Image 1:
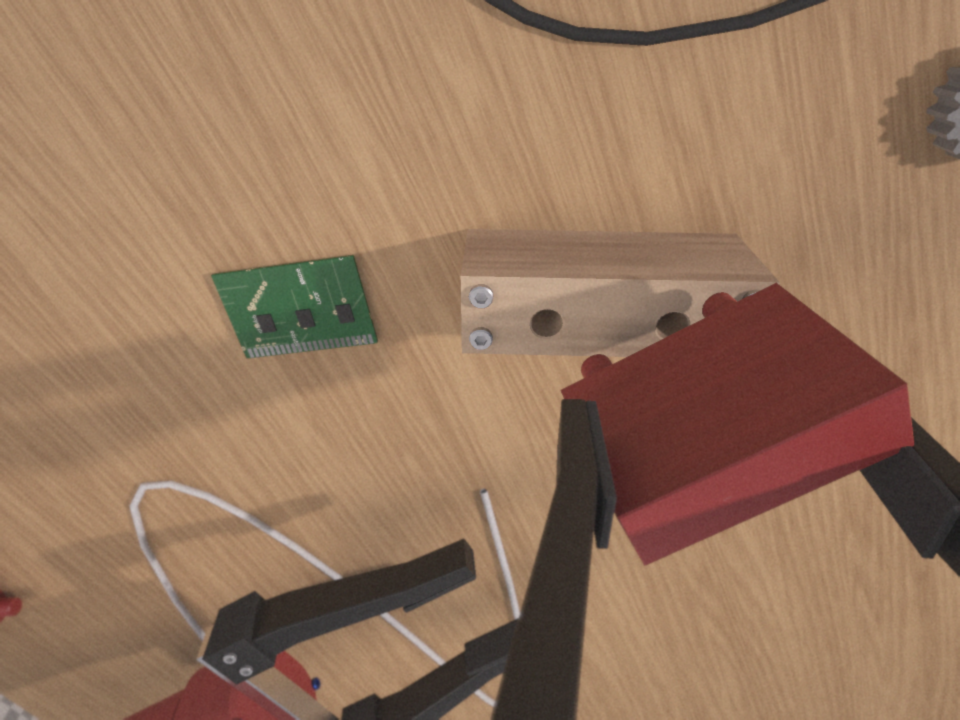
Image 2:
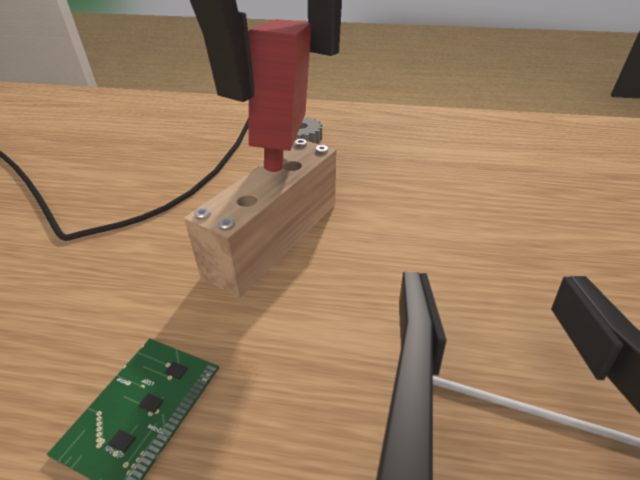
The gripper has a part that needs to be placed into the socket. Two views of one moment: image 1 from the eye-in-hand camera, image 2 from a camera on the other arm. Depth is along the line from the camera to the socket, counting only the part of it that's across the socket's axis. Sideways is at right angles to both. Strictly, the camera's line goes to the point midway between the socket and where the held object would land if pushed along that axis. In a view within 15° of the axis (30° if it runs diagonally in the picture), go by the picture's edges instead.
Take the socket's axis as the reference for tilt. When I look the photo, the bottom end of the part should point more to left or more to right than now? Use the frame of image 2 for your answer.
right
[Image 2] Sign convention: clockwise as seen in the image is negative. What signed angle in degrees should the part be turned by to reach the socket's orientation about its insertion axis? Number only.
-27
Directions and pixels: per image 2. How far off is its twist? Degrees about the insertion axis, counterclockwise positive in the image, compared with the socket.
+27
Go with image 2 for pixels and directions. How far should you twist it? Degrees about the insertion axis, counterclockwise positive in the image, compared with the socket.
-27
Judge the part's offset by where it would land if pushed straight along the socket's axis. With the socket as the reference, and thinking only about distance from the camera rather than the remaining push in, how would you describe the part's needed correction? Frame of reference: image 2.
Closer to the camera
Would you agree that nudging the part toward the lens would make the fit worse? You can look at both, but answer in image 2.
No
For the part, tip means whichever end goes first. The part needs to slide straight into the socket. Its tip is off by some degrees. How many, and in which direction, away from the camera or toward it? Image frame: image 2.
8 degrees, toward the camera.
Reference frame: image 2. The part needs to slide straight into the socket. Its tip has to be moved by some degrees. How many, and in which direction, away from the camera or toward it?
8 degrees, away from the camera.
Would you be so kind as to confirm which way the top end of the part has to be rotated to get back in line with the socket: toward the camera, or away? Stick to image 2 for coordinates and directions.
Toward
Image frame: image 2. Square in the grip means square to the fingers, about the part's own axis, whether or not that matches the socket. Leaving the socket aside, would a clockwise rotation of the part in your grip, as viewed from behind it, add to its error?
No
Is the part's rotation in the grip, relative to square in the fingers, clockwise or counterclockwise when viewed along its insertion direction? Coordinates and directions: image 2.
Counterclockwise
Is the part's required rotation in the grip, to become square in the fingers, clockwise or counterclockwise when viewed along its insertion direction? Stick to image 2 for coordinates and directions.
Clockwise
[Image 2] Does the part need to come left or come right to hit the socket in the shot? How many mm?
Left, 5 mm
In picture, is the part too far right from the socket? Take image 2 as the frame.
Yes
